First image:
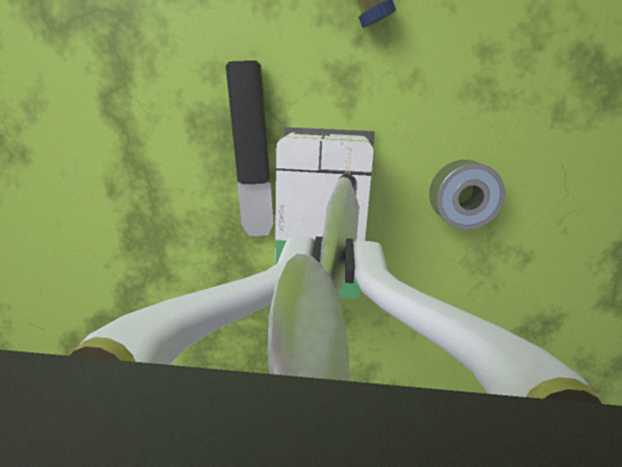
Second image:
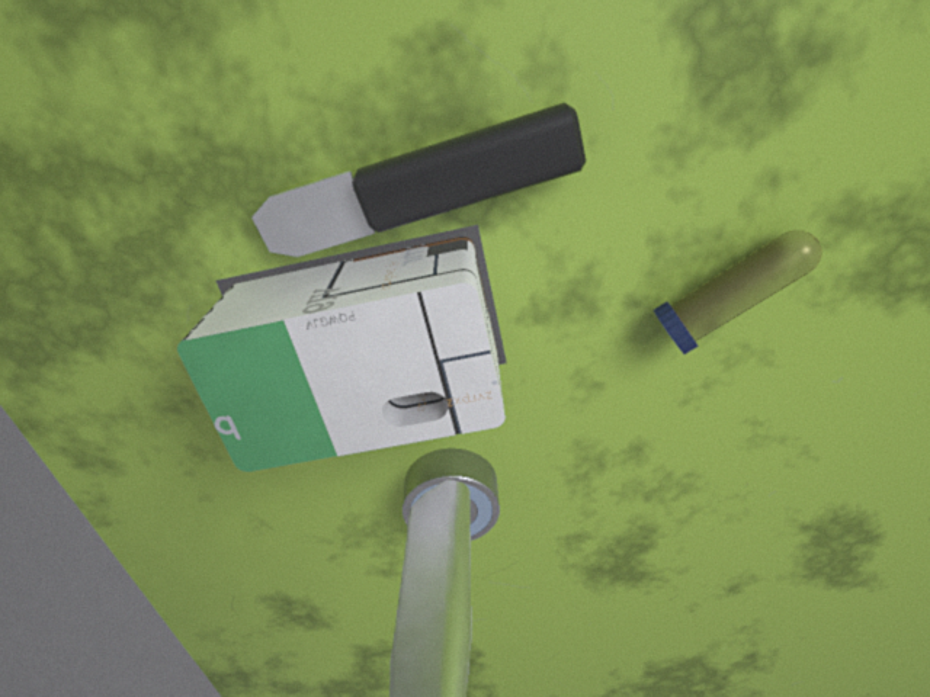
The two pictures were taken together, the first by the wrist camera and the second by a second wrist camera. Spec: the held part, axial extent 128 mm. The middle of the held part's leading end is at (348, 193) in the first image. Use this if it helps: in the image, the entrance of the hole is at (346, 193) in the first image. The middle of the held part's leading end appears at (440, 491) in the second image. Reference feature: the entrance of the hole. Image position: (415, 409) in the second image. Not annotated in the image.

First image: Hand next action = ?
Swing the held part's back end 3° to the right, pivoting on its leading end. Turn it 24° clockwise, as seen from its back end. Shift the held part 9.0 mm toward the bottom of the picture. Then guide it straight in.

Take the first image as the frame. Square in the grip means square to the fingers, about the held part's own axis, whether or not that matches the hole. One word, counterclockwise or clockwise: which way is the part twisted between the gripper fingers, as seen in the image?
counterclockwise
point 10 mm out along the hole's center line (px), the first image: (346, 198)
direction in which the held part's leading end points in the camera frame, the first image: [0.14, -0.32, 0.94]
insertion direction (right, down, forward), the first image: [0.08, -0.33, 0.94]
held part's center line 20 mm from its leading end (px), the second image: (436, 552)
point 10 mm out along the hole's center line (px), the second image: (412, 428)
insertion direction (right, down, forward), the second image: [-0.01, -0.47, 0.88]
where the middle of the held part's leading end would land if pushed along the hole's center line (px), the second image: (443, 403)
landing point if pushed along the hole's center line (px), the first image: (347, 176)
